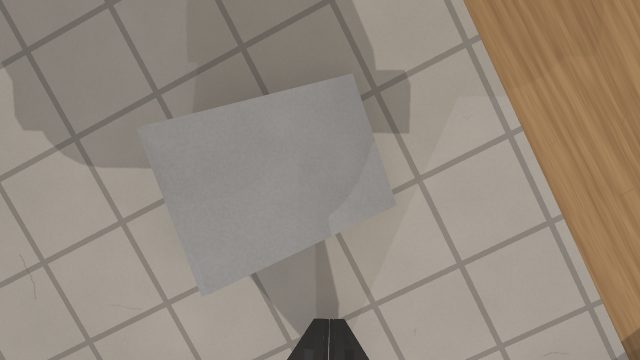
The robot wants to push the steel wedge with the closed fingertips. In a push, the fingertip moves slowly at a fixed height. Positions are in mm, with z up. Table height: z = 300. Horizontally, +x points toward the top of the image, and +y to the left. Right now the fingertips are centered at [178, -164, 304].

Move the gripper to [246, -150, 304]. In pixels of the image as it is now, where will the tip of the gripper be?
[288, 145]

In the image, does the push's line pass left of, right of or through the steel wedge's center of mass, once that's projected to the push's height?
Right of it

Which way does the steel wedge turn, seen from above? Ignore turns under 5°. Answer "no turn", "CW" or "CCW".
CCW
